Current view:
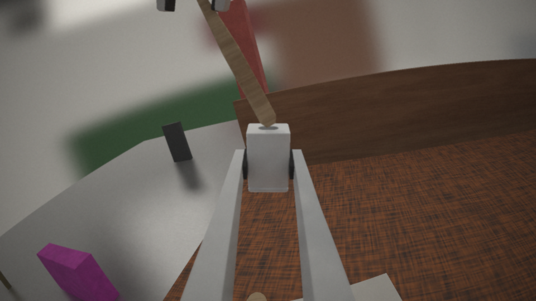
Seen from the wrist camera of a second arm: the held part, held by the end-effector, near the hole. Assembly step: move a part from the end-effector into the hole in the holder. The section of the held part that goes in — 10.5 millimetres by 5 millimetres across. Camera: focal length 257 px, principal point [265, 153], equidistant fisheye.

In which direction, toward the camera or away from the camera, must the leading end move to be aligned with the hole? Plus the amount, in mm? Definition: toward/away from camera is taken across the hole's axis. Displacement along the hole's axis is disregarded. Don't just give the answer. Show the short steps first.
Leading end at [271, 125], hole at [268, 128]
Gap along the axis ≈ 3.1 mm
Pushed straight in, it lands at [271, 130]
Its miss has a component of 2.1 px toward the camera
Scale that way ≈ 0.52 px/mm
Offset = 2.1 / 0.52 = 4.0 mm
=> away, 4.0 mm
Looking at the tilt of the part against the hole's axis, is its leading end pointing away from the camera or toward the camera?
toward
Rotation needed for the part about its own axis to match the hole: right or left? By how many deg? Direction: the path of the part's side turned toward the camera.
left, 13°
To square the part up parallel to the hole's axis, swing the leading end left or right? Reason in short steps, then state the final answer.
Leading end at [271, 125]
50 mm back along its center line: [230, 50]
If it were straight, that would be at [271, 38]
The difference has a component of 41.8 px left
At about 1.79 px/mm, that's 41.8 / 1.79 = 23.4 mm
Its back end leans asin(23.4 / 50) = 28° that way, so its leading end points right
=> left
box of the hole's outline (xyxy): [258, 126, 278, 129]
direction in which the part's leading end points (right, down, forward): [0.47, 0.85, 0.23]
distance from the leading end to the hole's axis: 4.4 mm
